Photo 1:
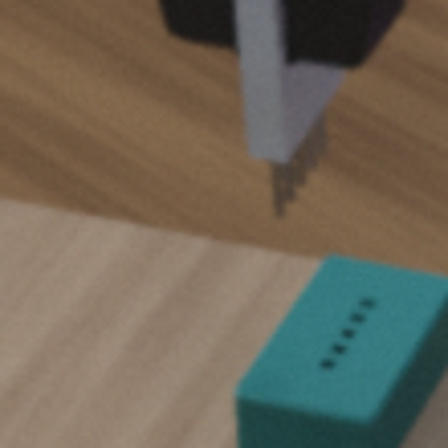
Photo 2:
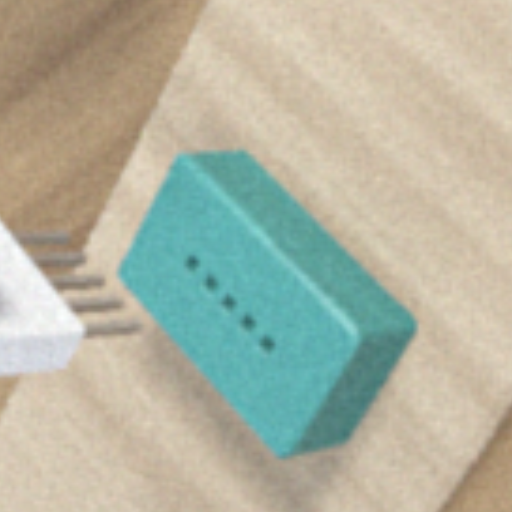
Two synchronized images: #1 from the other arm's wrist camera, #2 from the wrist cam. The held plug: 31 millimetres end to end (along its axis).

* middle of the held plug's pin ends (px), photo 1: (301, 184)
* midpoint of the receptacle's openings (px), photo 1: (348, 332)
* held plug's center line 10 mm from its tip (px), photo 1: (295, 90)
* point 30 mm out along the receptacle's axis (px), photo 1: (339, 49)
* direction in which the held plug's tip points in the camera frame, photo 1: [0.08, 0.77, 0.63]
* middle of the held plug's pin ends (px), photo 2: (101, 280)
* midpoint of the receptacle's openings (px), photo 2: (227, 304)
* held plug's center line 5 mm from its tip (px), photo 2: (49, 284)
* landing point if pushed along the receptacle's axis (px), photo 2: (245, 264)
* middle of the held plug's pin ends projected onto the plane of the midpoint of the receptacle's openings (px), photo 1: (307, 327)

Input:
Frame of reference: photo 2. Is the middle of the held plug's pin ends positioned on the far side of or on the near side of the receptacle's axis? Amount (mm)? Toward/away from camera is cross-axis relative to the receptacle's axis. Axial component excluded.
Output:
near side, 2.5 mm

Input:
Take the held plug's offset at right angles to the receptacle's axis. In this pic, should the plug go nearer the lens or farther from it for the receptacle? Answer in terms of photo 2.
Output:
Farther

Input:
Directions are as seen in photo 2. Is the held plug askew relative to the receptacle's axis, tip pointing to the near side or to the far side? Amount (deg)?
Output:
near side, 2 degrees

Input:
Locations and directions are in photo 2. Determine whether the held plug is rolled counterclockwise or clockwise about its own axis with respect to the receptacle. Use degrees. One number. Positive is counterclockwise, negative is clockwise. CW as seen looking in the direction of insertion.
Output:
0

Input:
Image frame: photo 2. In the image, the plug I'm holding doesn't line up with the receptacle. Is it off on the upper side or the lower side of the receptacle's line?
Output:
upper

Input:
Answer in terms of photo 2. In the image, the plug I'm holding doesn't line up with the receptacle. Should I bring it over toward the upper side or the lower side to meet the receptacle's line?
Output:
lower
